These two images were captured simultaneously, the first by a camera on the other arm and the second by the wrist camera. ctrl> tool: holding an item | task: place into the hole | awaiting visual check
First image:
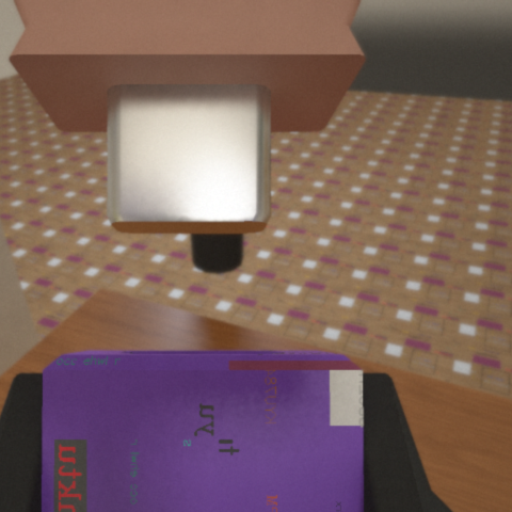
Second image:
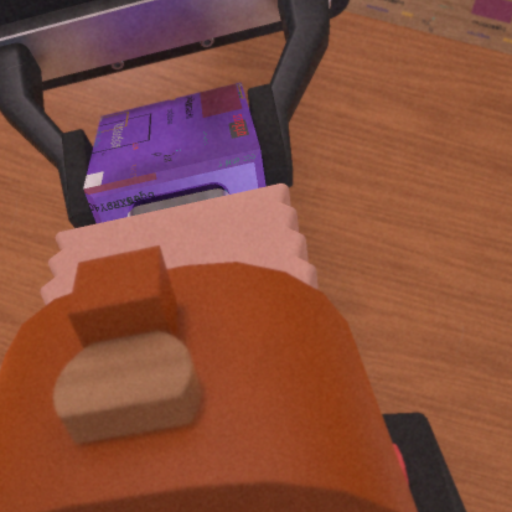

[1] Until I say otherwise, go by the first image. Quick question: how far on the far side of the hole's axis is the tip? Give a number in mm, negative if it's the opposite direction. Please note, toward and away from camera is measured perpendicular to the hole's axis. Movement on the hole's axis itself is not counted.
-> -10.3
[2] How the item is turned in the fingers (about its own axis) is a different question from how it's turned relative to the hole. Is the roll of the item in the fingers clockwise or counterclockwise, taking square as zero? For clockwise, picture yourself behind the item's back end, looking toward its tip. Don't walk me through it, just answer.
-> counterclockwise
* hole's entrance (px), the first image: (202, 352)
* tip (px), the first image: (189, 227)
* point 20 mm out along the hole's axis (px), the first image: (202, 247)
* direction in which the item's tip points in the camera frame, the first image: [0.00, 1.00, -0.02]
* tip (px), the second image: (180, 214)
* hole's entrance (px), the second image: (180, 211)
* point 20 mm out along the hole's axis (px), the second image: (181, 247)
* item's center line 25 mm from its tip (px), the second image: (182, 268)
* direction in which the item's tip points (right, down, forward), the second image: [-0.04, -0.68, 0.74]
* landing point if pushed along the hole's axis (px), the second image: (179, 177)
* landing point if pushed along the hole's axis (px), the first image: (189, 354)
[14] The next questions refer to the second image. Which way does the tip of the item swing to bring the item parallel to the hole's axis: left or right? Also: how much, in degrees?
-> 0°
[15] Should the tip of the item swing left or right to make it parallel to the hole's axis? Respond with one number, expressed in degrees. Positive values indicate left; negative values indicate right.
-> 0
